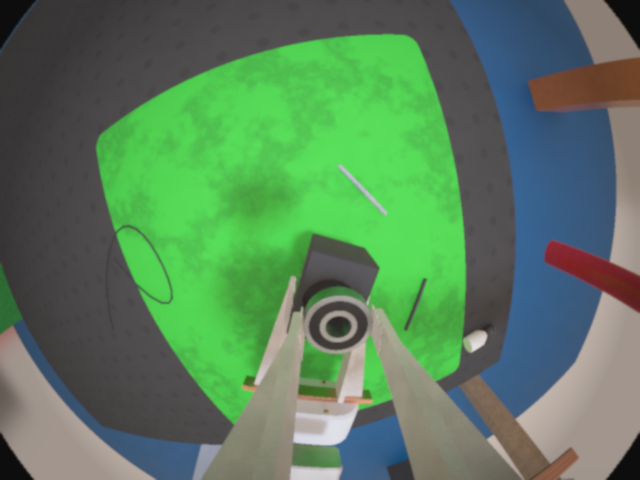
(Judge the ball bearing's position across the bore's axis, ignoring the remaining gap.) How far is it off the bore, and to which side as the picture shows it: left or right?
4.0 mm to the right
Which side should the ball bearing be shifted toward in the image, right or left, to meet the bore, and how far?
Left, 4.0 mm
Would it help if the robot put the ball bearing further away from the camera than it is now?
Yes
